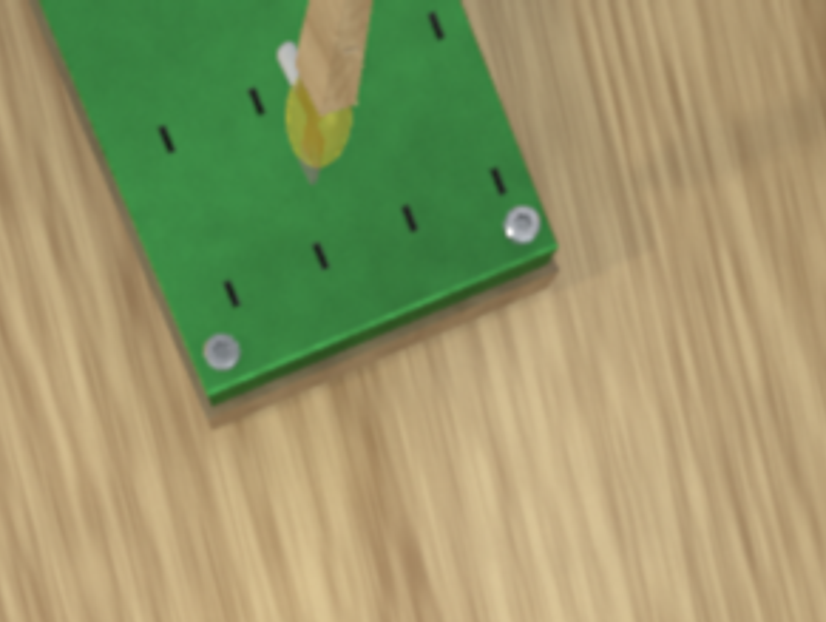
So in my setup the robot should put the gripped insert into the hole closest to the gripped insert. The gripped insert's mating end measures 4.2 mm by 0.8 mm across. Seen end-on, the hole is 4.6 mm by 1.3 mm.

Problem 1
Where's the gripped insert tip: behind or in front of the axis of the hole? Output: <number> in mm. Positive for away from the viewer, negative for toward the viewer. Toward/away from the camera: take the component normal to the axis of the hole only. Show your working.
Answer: Tip at [307, 172], hole at [320, 256]
Gap along the axis ≈ 20.5 mm
Pushed straight in, it lands at [307, 243]
Its miss has a component of 12.4 px away from the viewer
Scale that way ≈ 5.77 px/mm
Offset = 12.4 / 5.77 = 2.1 mm
Answer: +2.1
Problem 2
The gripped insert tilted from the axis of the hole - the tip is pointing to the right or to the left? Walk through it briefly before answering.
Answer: Tip at [307, 172]
20 mm back along its center line: [330, 58]
If it were straight, that would be at [307, 75]
The difference has a component of 22.4 px to the right
At about 7.98 px/mm, that's 22.4 / 7.98 = 2.8 mm
Its rear end leans asin(2.8 / 20) = 8° that way, so its tip points to the left
Answer: left
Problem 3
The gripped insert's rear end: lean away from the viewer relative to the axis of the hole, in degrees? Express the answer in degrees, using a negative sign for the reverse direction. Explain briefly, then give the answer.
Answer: Tip at [307, 172]
20 mm back along its center line: [330, 58]
If it were straight, that would be at [307, 75]
The difference has a component of 19.5 px away from the viewer
At about 8.24 px/mm, that's 19.5 / 8.24 = 2.4 mm
Its rear end leans asin(2.4 / 20) = 7° that way, so its tip points toward the viewer
Answer: +7
